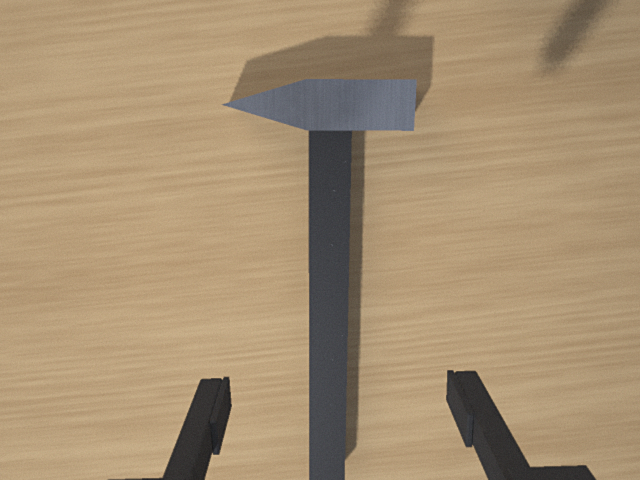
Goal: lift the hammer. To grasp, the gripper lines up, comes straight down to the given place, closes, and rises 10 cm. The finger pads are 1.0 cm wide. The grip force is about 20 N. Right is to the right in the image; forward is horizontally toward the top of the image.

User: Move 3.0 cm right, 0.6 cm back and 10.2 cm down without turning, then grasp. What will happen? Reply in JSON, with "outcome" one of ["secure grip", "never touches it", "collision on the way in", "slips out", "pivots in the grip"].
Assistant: {"outcome": "collision on the way in"}

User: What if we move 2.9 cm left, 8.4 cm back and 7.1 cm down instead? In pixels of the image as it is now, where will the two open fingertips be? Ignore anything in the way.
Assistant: [199, 469] and [337, 465]

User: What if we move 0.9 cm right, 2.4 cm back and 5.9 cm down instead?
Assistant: [276, 365] and [431, 361]

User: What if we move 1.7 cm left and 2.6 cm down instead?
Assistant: [193, 351] and [380, 345]

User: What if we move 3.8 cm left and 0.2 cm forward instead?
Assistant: [100, 384] and [317, 378]

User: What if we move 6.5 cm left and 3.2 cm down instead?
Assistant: [60, 343] and [242, 338]

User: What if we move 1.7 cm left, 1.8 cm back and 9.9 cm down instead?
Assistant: [226, 314] and [359, 310]

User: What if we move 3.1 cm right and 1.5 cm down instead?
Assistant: [334, 365] and [531, 359]
